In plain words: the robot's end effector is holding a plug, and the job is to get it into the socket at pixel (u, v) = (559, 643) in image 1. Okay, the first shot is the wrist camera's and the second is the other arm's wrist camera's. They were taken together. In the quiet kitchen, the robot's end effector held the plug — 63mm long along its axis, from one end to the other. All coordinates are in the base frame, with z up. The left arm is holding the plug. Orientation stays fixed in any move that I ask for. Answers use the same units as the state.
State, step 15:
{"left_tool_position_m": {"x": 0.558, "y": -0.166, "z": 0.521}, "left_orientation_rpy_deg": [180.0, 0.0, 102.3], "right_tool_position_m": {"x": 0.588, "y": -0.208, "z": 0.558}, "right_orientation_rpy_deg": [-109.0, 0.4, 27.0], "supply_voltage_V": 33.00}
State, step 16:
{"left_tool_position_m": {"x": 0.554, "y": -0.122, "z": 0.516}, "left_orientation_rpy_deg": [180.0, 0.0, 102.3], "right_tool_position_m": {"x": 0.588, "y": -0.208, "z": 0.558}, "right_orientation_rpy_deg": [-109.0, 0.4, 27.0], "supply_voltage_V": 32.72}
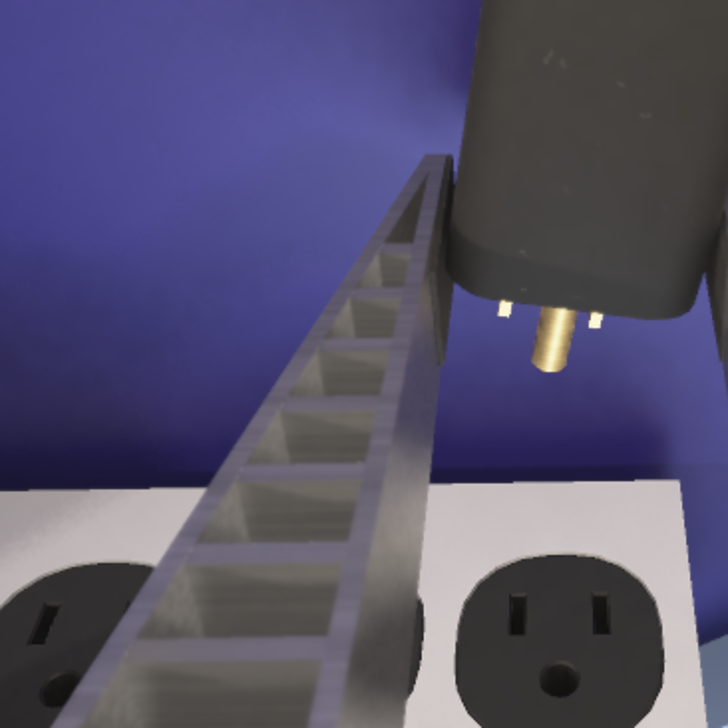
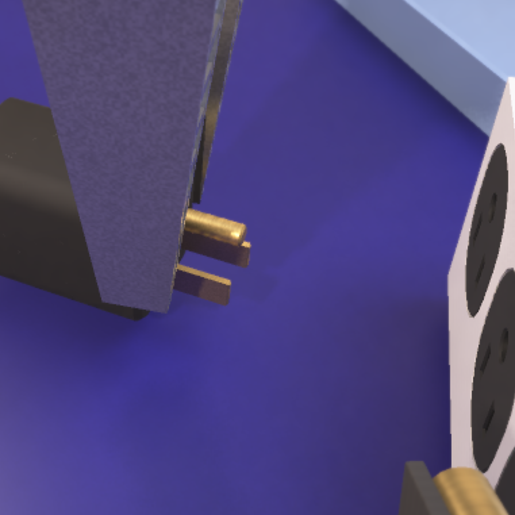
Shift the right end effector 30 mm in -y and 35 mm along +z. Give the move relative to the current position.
{"x": 0.000, "y": -0.030, "z": 0.035}
